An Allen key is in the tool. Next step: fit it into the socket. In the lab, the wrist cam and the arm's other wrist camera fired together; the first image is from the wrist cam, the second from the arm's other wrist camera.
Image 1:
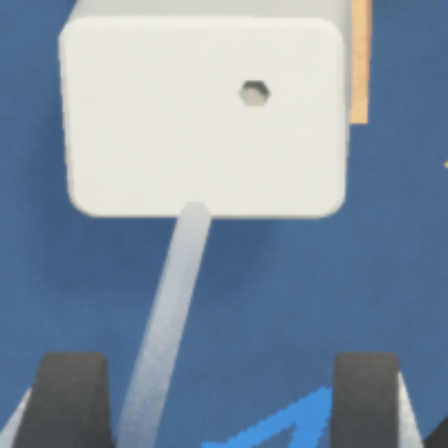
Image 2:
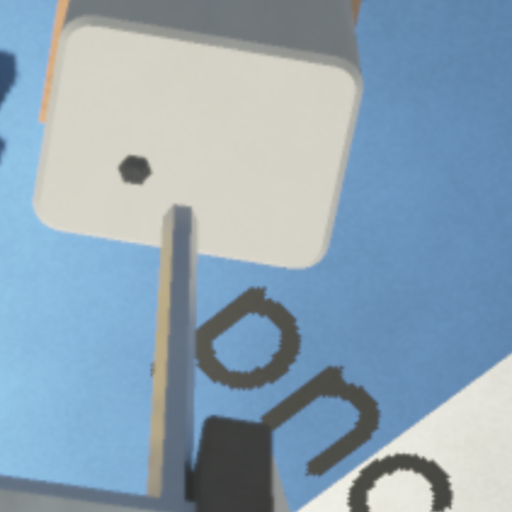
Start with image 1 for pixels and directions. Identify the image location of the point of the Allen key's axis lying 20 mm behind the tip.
[165, 325]

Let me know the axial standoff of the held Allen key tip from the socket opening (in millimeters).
18

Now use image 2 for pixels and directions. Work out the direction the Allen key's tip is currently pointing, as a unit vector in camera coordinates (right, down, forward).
[-0.02, -0.32, 0.95]

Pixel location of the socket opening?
[134, 170]

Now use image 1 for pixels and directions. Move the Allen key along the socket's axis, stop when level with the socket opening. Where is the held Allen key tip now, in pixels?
[215, 134]

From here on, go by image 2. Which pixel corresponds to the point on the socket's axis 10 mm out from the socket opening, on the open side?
[128, 217]

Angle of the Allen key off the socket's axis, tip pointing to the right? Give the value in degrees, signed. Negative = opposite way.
-0.9

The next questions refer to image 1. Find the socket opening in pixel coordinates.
[254, 93]

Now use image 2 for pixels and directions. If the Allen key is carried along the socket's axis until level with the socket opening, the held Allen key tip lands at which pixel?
[186, 133]

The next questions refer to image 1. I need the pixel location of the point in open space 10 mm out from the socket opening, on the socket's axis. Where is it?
[246, 134]

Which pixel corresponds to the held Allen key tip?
[195, 213]

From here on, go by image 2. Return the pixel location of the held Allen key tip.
[180, 218]

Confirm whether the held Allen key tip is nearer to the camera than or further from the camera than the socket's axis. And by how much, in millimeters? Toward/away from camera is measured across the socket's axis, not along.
4 mm nearer

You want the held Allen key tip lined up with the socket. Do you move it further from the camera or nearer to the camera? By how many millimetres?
4 mm further

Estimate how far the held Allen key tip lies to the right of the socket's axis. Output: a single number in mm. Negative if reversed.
5

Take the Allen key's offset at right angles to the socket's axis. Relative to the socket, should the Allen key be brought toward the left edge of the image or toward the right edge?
It should be brought toward the left edge.

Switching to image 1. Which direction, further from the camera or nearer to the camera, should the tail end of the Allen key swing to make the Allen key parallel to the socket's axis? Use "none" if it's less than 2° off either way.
none

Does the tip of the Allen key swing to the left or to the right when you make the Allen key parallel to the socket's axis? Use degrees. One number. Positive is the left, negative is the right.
0.8
